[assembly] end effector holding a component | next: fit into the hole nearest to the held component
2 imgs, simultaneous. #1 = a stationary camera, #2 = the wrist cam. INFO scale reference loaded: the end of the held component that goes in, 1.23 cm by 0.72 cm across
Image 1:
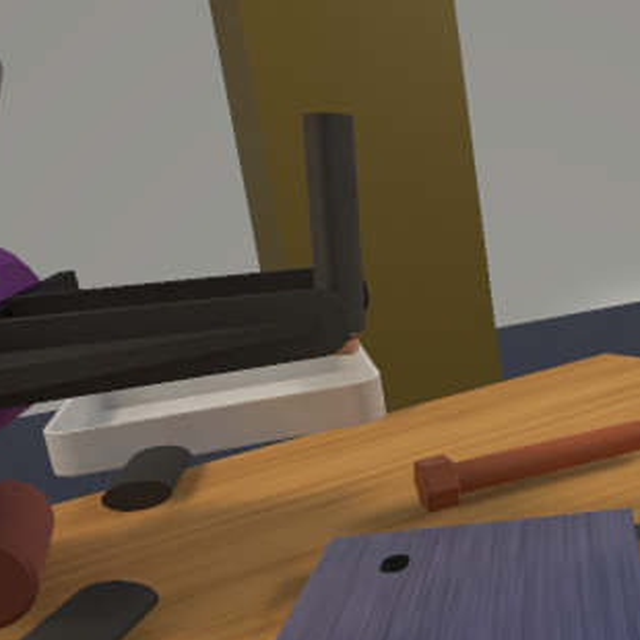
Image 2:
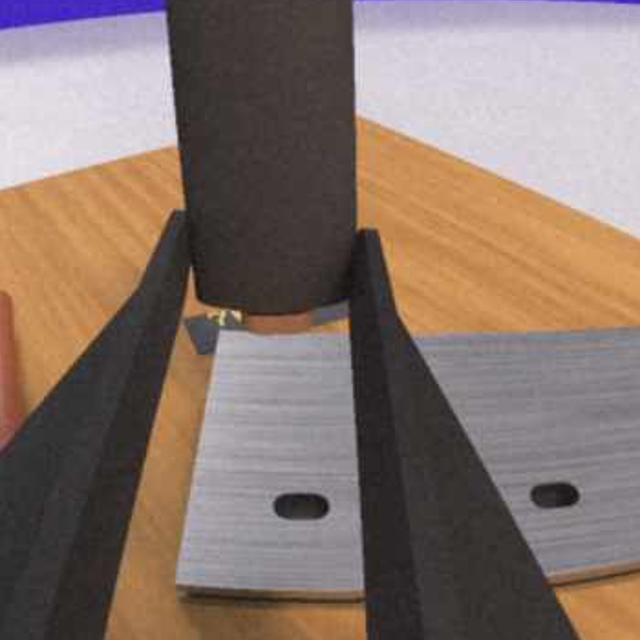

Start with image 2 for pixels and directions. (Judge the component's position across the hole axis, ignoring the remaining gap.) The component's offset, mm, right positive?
-5.1 mm
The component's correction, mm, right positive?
5.1 mm
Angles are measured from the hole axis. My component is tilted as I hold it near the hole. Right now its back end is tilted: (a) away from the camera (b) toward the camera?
a
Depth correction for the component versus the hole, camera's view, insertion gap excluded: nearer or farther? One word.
farther
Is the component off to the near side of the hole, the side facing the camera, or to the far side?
near
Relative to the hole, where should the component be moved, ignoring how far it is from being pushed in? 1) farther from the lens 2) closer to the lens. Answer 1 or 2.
1
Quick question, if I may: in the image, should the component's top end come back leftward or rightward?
It should come back 3° rightward.
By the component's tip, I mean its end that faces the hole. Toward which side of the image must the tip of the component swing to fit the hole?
Left
